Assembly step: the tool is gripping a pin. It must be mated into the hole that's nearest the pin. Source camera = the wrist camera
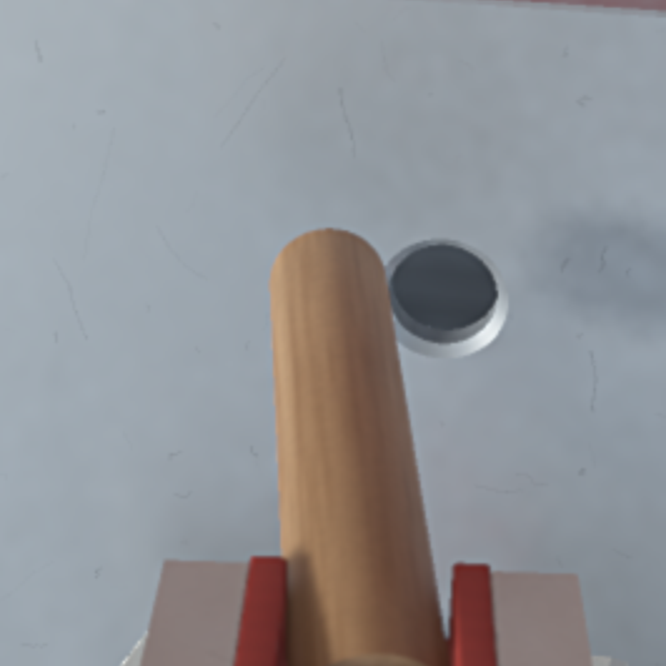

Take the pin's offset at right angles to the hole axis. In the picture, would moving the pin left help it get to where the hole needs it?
No
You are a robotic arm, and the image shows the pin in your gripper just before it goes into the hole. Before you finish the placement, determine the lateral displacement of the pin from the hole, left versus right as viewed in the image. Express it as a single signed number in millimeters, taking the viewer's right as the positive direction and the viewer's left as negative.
-10.5 mm
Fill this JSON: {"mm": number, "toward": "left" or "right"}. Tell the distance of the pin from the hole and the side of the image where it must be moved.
{"mm": 10.5, "toward": "right"}
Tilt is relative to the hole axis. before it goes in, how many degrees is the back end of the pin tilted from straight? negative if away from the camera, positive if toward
+3.2°
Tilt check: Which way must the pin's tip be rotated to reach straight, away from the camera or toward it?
The tip must be rotated 3.2° toward the camera.
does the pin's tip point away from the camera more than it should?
yes
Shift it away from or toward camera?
Away
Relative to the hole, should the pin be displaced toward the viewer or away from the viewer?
Away from the viewer
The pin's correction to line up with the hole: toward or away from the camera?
Away
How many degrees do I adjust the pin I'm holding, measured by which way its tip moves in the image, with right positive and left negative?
11.5°
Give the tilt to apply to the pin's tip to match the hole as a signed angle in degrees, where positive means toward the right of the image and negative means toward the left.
+11.5°
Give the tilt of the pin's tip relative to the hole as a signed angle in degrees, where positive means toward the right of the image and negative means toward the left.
-11.5°
